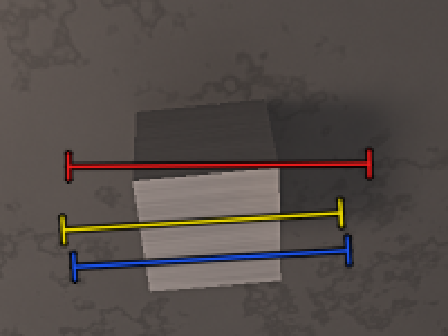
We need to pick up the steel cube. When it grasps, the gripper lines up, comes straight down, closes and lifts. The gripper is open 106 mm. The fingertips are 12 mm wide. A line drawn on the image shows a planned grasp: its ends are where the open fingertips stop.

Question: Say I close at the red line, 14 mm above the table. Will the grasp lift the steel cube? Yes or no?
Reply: Yes
